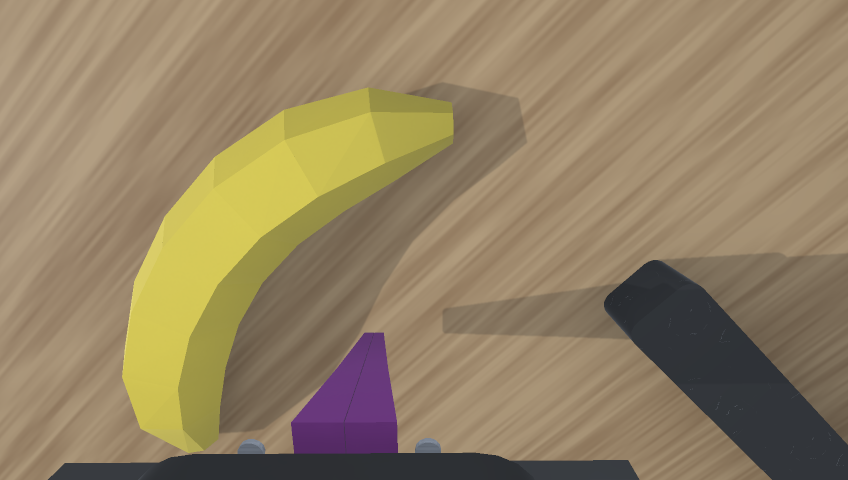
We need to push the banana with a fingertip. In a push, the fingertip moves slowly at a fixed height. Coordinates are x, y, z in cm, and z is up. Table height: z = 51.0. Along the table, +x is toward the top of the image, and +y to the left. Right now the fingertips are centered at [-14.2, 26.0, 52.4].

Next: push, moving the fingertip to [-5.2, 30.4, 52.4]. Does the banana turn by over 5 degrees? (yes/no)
yes

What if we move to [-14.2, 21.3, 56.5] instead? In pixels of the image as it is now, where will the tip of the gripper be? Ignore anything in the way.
[553, 433]
